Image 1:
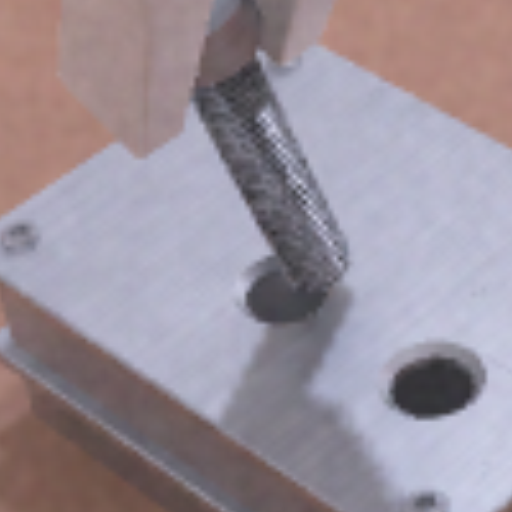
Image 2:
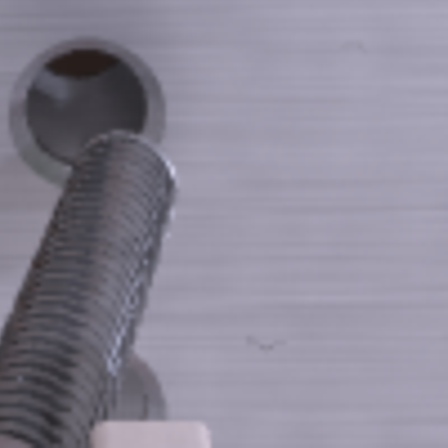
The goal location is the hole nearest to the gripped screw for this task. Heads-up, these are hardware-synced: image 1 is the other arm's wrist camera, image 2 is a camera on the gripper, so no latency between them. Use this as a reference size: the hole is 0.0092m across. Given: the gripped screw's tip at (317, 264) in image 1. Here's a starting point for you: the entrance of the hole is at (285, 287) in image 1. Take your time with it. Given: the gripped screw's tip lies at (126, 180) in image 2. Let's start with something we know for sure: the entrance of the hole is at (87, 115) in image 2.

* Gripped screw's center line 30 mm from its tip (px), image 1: (233, 96)
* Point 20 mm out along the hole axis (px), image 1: (260, 151)
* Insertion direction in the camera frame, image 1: [0.06, 0.75, 0.66]
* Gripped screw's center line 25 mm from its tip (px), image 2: (51, 385)
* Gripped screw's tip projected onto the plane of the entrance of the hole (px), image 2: (122, 157)
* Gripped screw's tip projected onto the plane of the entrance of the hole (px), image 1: (321, 287)

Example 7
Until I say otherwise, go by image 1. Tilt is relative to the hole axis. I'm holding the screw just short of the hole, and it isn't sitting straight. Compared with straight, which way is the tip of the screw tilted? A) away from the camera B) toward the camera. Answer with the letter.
A

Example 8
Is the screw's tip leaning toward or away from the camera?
It's leaning away from the camera.

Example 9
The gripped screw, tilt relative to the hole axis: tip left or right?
Right

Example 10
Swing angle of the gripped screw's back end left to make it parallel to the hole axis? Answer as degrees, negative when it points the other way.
-11

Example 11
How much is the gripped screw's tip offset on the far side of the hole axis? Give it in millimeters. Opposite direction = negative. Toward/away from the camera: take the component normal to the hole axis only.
-1

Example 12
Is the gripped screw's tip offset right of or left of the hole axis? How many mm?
Right, 4 mm

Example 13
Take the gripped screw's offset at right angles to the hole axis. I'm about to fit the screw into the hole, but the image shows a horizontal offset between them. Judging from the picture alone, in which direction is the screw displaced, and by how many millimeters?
Right, 4 mm.
